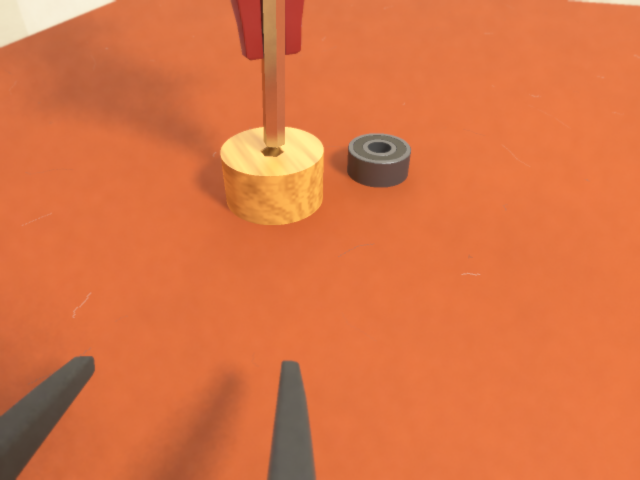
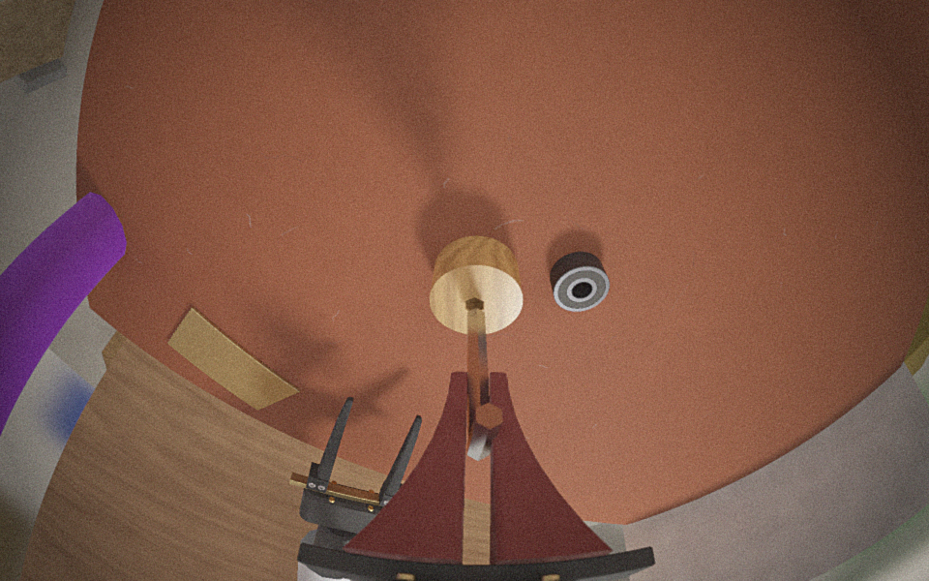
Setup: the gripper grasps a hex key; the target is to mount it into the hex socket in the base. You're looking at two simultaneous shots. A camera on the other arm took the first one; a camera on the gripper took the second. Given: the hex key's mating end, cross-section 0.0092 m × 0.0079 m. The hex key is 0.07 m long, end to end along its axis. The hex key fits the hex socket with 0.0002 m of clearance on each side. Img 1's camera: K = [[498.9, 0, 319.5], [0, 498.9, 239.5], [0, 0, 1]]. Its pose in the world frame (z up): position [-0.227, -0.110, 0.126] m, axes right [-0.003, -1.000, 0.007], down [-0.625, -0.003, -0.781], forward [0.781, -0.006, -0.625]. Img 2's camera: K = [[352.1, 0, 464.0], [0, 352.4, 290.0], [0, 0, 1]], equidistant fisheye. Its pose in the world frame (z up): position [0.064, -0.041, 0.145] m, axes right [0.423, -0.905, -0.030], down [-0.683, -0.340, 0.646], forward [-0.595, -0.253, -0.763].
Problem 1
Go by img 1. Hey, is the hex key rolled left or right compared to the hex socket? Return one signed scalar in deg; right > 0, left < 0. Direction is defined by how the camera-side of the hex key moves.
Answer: -6

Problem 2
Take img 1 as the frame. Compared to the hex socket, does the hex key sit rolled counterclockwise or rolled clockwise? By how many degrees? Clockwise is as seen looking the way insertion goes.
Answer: clockwise, 6°

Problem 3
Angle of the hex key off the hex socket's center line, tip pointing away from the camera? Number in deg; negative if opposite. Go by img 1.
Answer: 1

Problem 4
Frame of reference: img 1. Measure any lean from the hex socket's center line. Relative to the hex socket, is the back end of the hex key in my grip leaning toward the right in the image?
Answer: Yes

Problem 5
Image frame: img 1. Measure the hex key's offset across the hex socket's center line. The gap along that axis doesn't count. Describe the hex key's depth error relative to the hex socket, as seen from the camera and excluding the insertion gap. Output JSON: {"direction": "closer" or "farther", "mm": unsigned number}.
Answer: {"direction": "closer", "mm": 1.4}

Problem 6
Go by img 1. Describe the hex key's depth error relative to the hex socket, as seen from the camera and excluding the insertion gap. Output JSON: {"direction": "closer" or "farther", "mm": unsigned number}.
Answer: {"direction": "closer", "mm": 1.4}
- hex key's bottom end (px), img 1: [274, 143]
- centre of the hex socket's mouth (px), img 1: [272, 151]
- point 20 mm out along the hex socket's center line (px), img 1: [269, 106]
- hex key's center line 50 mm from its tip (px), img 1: [272, 18]
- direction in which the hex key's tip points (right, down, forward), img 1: [-0.05, 0.77, 0.63]
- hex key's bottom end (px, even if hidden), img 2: [475, 314]
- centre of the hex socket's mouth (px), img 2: [474, 305]
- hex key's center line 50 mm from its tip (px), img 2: [478, 408]
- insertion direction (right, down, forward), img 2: [0.03, -0.65, 0.76]
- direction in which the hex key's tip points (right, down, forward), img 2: [0.00, -0.67, 0.75]
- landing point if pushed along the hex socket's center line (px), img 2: [475, 308]
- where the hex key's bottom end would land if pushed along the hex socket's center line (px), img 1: [274, 152]

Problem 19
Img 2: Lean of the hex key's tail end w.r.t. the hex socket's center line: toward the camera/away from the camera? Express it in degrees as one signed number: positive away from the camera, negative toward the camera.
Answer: 2
